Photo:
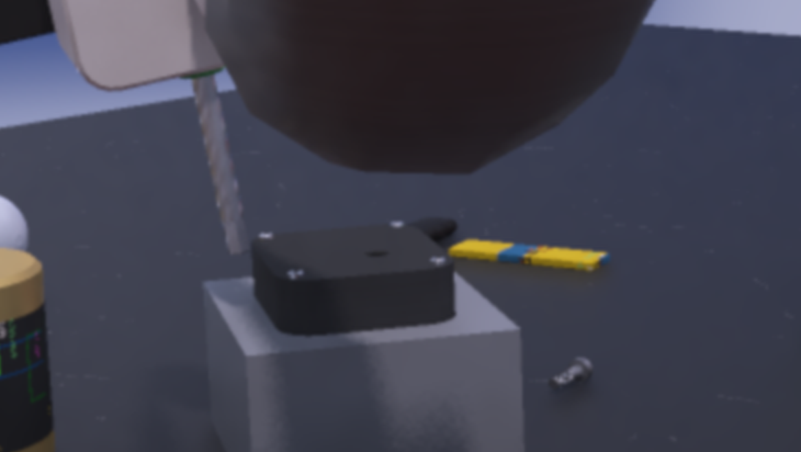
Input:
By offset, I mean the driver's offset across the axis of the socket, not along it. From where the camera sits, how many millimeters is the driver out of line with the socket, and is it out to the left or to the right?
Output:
39.7 mm, to the left
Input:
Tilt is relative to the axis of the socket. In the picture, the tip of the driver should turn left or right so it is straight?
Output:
left
